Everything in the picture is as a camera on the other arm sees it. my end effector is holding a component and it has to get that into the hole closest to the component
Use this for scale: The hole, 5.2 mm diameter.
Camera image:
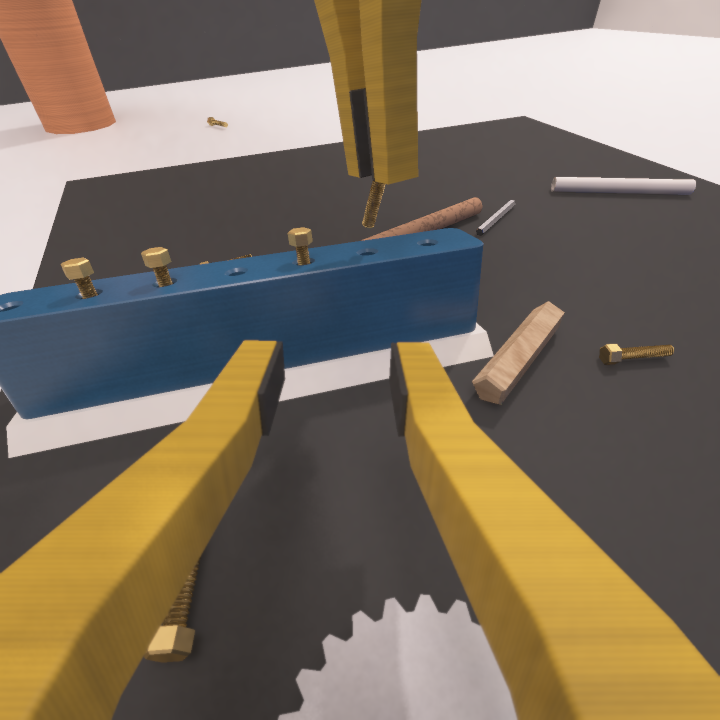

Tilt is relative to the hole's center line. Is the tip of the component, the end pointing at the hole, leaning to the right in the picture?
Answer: No
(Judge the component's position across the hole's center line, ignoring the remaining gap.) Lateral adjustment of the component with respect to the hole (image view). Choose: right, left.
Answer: Left
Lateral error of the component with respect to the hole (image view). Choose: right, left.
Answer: Right
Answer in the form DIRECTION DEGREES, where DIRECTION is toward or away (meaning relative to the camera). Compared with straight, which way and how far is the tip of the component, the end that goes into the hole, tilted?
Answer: away 14
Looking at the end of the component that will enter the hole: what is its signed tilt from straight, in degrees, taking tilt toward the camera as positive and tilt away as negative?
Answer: -14°
